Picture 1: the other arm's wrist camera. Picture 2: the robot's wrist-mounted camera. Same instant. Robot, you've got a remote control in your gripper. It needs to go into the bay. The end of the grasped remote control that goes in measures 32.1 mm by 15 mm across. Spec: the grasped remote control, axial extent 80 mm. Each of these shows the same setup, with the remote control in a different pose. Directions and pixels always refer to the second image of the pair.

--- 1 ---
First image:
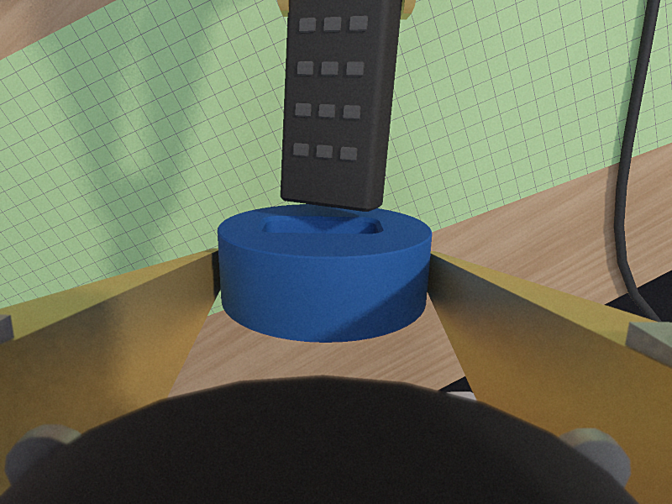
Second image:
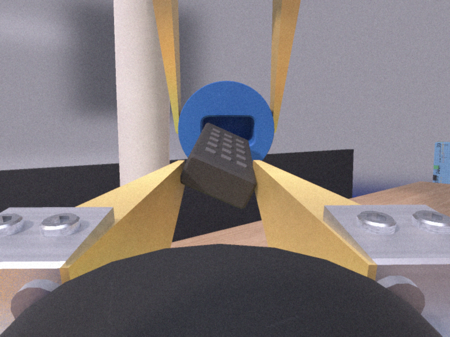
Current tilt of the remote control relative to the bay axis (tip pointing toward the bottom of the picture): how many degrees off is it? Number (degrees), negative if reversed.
-3.2
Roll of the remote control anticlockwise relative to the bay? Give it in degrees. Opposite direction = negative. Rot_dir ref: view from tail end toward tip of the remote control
-24.3
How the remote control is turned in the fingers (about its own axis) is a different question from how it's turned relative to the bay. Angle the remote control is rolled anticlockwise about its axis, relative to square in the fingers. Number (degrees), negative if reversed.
-24.3
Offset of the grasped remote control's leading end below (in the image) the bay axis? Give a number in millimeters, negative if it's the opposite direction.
+6.0
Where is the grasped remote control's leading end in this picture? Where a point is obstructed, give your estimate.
(223, 140)
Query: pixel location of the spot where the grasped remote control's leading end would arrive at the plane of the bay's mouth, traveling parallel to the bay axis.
(223, 139)
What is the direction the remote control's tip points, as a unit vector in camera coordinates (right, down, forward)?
[0.04, -0.31, 0.95]
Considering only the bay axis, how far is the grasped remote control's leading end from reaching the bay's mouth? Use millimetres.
5.4 mm

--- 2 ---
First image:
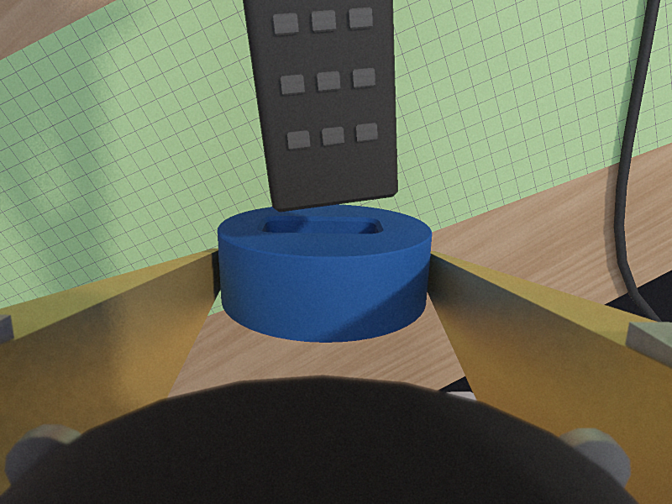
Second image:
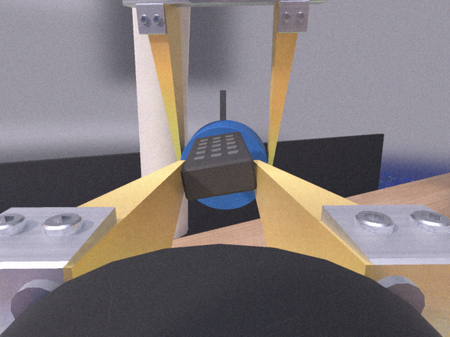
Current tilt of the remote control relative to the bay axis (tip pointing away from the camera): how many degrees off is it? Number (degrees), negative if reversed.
+7.0
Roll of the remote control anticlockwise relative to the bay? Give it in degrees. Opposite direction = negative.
+9.4
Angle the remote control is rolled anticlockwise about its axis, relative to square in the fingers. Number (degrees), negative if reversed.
+9.4
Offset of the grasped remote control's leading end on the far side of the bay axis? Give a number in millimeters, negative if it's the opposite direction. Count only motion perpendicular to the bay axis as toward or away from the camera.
-22.3
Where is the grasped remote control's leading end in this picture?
(218, 145)
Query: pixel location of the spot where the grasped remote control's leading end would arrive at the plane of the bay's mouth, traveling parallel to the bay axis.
(220, 140)
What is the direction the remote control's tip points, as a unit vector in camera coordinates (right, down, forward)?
[-0.01, -0.25, 0.97]
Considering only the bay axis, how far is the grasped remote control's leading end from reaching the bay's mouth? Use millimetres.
13.2 mm

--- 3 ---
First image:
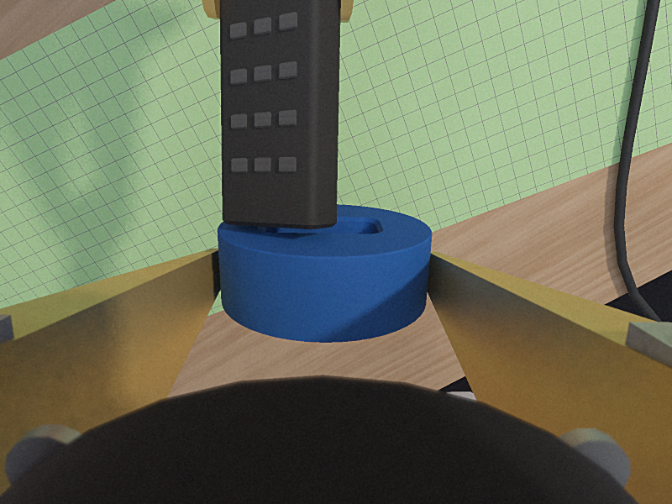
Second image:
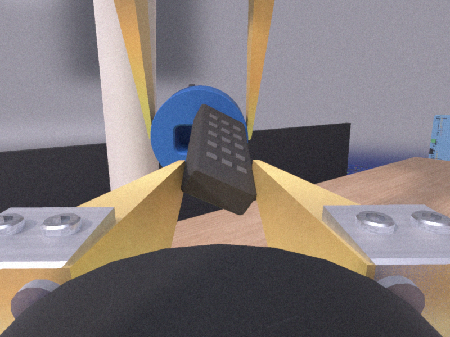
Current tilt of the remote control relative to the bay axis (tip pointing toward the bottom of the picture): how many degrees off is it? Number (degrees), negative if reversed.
-10.0
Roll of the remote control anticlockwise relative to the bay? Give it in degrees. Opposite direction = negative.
-28.4
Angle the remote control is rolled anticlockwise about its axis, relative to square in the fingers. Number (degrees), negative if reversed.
-28.4
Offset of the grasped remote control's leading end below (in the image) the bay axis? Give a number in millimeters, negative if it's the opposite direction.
-12.7
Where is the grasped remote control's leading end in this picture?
(219, 122)
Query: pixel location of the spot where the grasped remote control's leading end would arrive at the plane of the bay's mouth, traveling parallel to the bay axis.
(219, 121)
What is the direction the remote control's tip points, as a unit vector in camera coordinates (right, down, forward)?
[-0.01, -0.51, 0.86]
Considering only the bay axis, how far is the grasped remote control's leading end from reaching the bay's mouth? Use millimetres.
2.6 mm

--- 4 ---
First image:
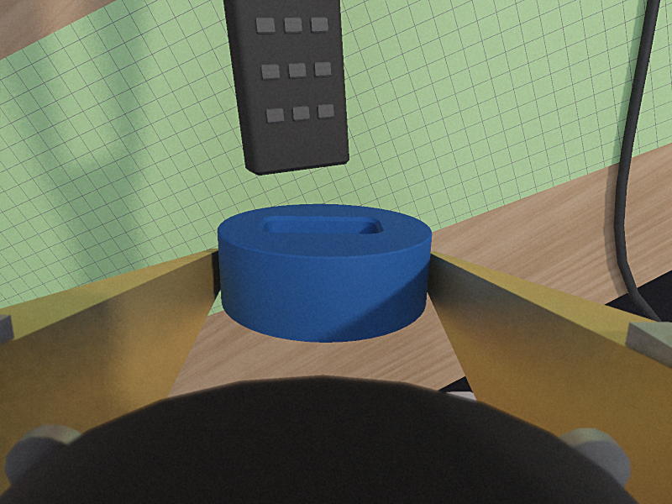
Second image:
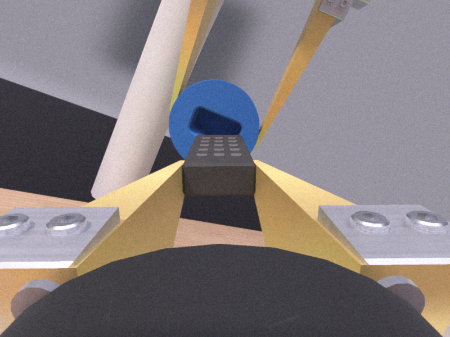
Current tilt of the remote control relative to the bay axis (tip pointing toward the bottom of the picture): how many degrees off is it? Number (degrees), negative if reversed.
-0.7
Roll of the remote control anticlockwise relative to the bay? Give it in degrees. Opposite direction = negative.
+22.3
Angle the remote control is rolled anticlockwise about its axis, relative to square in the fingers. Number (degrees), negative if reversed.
0.0
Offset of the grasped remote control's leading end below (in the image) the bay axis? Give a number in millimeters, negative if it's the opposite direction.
+9.9
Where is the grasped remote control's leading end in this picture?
(218, 145)
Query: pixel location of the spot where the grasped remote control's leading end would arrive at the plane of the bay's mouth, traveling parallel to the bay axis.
(221, 141)
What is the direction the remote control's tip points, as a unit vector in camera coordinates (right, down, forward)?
[-0.01, -0.25, 0.97]
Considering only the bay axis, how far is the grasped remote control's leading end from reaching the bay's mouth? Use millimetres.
17.1 mm

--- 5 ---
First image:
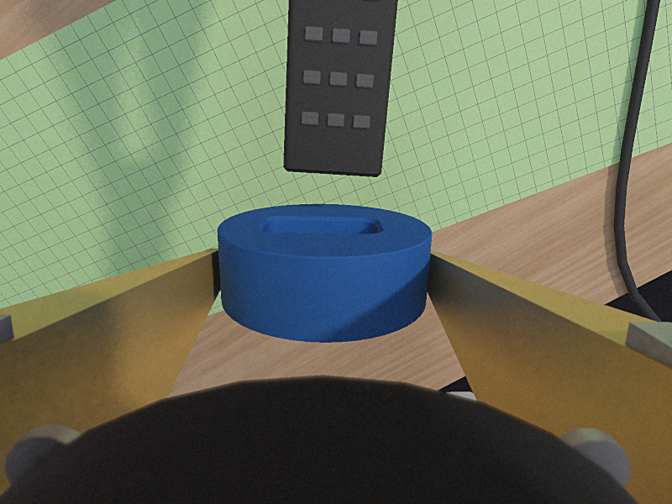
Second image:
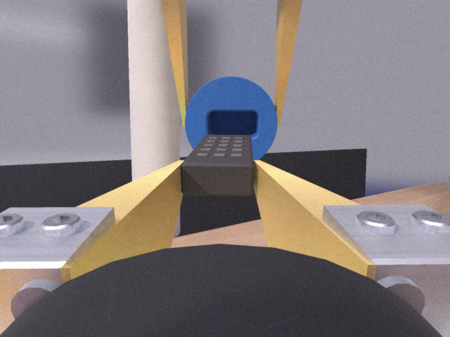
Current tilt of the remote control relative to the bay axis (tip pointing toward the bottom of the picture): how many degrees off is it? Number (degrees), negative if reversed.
0.0
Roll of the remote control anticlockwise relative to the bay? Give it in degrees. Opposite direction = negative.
0.0
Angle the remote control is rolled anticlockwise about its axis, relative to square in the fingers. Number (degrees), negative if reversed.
0.0
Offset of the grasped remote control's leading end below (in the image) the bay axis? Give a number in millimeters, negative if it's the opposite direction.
+12.1
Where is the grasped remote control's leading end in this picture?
(227, 145)
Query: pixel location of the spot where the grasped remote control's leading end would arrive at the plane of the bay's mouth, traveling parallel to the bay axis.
(228, 141)
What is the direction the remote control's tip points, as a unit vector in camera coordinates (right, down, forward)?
[0.08, -0.25, 0.96]
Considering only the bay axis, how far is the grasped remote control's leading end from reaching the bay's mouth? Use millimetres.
15.3 mm

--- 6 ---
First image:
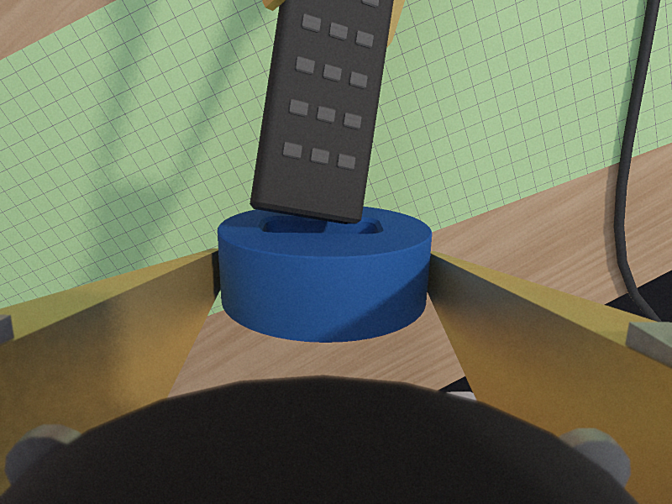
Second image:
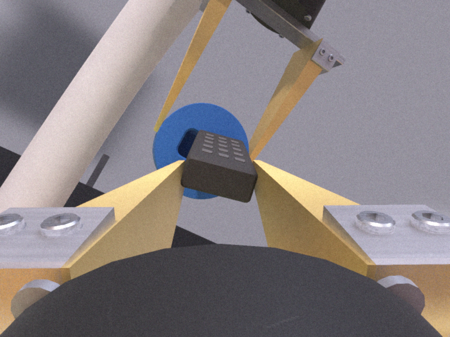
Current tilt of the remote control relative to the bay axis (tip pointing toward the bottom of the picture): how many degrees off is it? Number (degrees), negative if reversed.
-11.0
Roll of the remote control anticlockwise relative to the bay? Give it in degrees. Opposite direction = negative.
+15.3
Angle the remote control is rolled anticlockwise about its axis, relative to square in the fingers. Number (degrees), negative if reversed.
-15.6
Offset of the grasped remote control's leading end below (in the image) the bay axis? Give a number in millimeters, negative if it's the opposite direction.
-5.3
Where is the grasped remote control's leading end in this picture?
(218, 145)
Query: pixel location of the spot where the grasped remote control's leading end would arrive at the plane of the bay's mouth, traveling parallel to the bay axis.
(217, 145)
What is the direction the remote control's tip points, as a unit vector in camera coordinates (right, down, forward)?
[-0.01, -0.25, 0.97]
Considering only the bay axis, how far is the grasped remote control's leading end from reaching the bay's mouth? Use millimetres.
4.6 mm
